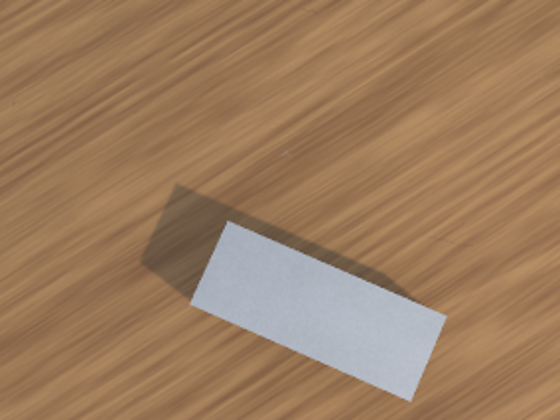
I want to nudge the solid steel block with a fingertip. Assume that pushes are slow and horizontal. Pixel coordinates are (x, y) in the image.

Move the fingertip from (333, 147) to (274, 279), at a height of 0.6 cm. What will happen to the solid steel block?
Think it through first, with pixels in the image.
In the image, it goes mostly down.
The center of mass is at (319, 312).
The push's line passes left of the center of mass.
Pushing down, left of the center of mass, turns it counterclockwise.
Answer: It slides, and turns counterclockwise by about 15° (seen from above).
